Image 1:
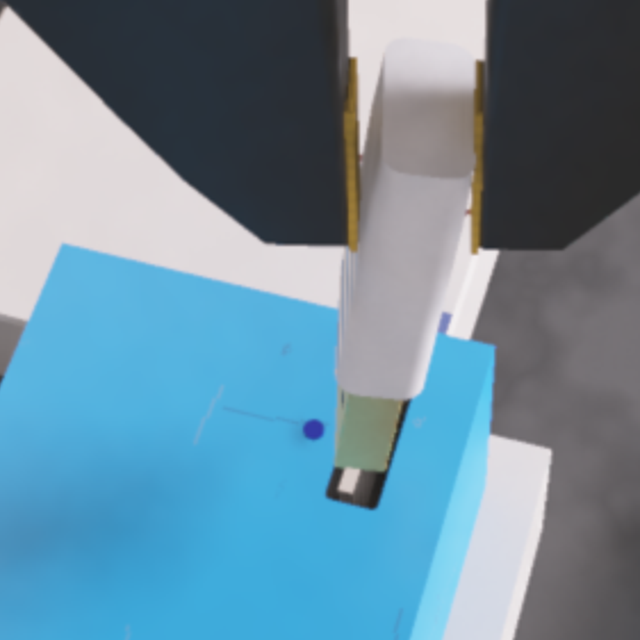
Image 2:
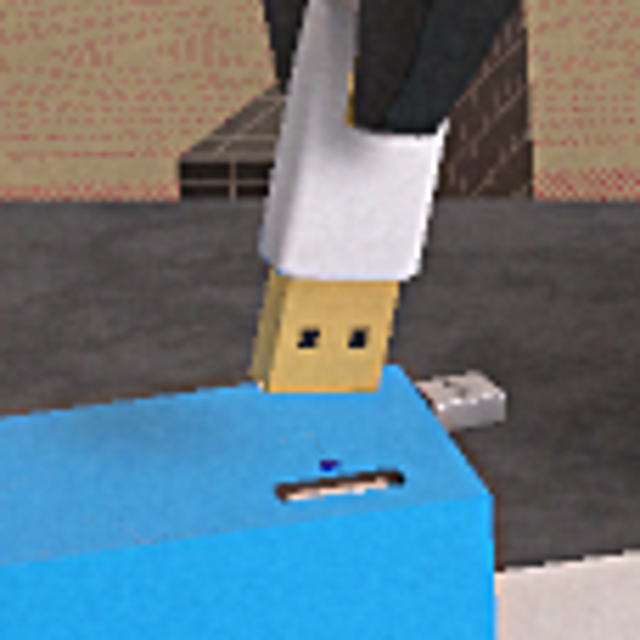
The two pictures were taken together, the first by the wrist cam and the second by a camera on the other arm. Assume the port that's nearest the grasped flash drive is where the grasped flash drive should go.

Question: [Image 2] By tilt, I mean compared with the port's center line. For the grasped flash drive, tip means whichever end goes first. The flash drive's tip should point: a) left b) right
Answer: b
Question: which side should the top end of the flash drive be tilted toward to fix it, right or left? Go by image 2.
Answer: left
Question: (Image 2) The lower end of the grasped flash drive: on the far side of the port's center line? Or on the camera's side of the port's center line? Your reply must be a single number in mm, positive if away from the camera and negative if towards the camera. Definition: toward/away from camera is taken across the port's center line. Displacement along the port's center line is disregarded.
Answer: -0.4
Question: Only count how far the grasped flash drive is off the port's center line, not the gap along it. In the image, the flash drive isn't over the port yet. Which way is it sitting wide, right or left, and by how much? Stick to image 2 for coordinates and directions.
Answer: Left, 1.9 mm
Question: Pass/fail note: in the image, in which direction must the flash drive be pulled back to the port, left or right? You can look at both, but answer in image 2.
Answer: Right
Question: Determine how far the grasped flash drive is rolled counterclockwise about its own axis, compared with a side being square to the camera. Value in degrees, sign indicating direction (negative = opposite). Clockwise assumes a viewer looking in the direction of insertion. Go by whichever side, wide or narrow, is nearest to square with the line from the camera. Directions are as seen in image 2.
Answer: 28
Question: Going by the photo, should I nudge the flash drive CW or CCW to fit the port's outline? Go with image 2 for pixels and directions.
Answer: Nudge it 14° CW.
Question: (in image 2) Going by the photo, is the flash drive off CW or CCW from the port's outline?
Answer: It's off 14° CCW.
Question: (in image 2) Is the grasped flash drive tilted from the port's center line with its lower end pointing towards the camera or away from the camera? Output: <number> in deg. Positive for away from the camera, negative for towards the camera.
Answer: 4
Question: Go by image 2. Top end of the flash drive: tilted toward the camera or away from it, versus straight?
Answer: Toward
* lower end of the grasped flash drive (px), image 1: (361, 415)
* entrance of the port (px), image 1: (369, 444)
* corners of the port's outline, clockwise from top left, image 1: (361, 379), (413, 391), (376, 511), (323, 498)
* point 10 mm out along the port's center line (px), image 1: (366, 396)
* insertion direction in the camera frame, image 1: [-0.03, 0.51, 0.86]
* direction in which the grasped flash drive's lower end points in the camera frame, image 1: [-0.18, 0.66, 0.73]
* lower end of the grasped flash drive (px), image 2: (313, 385)
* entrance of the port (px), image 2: (339, 484)
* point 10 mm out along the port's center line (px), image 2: (333, 383)
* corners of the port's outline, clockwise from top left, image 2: (270, 485), (397, 466), (408, 483), (279, 502)
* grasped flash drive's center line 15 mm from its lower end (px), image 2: (342, 236)
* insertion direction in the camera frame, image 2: [0.05, 1.00, 0.06]
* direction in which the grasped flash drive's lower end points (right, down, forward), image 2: [-0.20, 0.98, 0.09]
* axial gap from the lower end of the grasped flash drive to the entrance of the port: 10.1 mm
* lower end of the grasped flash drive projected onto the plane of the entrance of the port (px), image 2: (319, 487)
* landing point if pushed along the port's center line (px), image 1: (364, 463)
